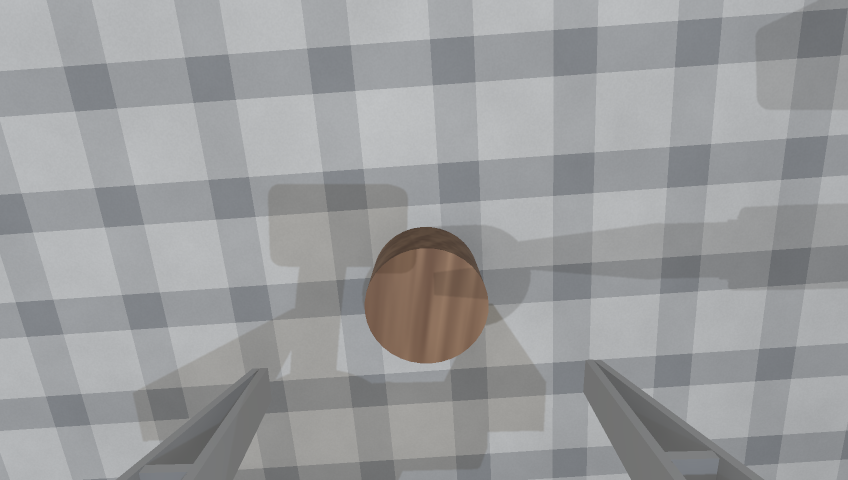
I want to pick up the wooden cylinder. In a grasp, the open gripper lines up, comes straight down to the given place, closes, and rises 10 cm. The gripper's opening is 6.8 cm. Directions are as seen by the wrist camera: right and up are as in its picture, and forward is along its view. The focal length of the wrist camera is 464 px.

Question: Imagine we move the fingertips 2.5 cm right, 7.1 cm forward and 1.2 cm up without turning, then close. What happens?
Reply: A finger hits the wooden cylinder on the way in.
